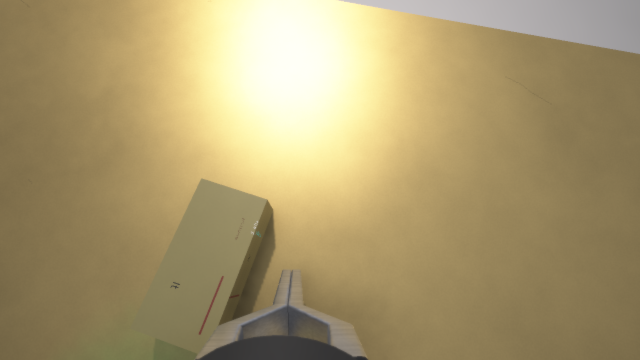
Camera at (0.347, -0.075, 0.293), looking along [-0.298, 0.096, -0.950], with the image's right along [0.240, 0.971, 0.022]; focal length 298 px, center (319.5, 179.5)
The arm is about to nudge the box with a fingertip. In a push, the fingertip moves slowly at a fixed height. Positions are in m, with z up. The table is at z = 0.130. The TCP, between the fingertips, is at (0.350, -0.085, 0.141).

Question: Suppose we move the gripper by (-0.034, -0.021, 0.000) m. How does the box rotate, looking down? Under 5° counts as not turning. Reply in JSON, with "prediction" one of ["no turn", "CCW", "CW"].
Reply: {"prediction": "CCW"}

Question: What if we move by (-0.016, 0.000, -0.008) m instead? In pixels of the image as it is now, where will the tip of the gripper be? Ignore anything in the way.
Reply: (286, 258)
